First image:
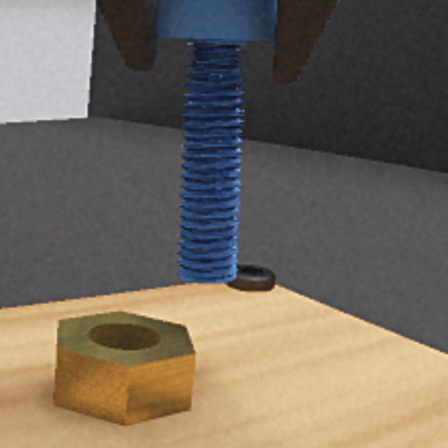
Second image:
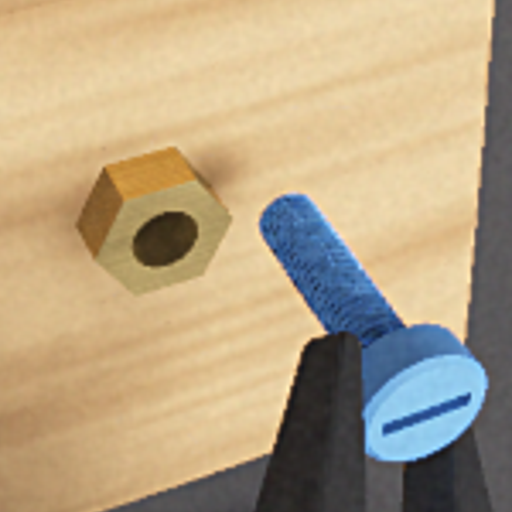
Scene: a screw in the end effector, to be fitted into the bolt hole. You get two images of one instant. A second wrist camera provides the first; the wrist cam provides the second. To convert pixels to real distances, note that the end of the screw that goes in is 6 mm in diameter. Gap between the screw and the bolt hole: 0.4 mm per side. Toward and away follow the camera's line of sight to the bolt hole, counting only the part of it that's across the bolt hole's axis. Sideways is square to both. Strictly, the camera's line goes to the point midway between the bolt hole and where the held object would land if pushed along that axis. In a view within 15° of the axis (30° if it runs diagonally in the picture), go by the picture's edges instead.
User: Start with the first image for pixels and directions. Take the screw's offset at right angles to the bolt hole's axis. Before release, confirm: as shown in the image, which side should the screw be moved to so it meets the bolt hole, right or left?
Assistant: Left

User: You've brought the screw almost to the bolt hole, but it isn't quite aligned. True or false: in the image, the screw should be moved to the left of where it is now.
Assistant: True

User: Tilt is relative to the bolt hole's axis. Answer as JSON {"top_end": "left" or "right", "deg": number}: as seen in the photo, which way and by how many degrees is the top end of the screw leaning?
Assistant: {"top_end": "left", "deg": 3}

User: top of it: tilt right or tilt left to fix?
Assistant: right

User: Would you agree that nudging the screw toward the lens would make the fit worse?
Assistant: No

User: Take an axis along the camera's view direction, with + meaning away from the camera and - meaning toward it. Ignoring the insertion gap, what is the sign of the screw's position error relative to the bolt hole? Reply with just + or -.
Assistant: +
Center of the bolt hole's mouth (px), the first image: (124,336)
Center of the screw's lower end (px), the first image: (206,276)
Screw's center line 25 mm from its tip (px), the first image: (216,19)
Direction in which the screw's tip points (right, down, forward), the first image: [-0.03, 0.98, 0.21]
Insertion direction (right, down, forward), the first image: [-0.09, 0.97, 0.21]
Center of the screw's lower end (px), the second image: (286,216)
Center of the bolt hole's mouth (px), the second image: (165,239)
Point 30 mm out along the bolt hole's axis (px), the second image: (310,463)
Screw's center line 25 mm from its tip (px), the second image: (410,392)
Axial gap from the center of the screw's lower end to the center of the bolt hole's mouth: 4.0 mm
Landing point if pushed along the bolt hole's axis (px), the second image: (267,192)
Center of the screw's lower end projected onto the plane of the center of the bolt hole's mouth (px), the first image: (203,314)
